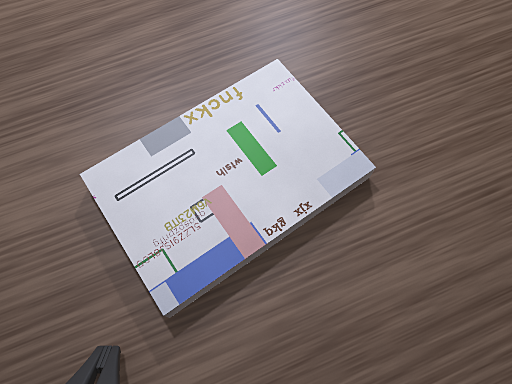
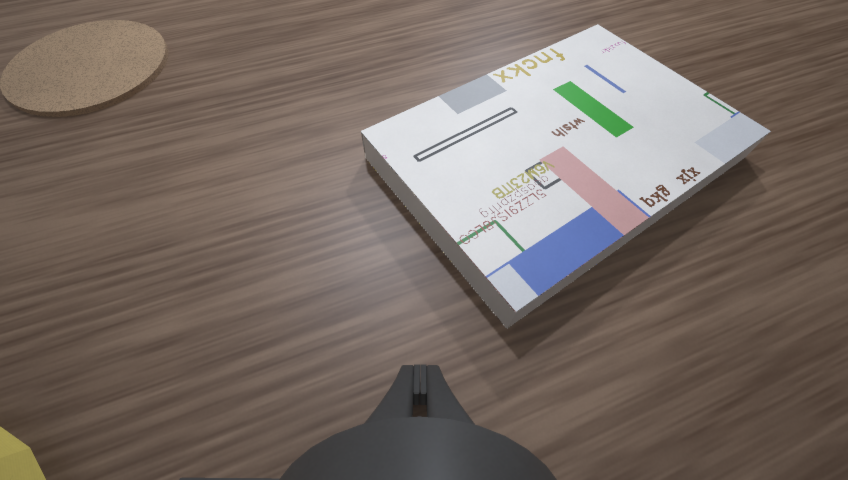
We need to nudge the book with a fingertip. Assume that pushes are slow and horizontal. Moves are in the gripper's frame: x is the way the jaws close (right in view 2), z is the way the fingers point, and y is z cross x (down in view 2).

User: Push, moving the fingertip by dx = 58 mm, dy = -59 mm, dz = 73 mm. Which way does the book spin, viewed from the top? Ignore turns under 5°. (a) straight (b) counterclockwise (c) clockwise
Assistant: a

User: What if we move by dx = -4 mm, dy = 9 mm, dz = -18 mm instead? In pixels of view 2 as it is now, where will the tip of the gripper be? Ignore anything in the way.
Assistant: [408, 420]

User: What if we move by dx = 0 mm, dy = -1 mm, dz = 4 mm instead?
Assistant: [420, 361]

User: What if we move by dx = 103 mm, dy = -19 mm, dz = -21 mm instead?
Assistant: [718, 364]

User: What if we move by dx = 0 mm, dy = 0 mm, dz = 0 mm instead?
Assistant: [420, 369]
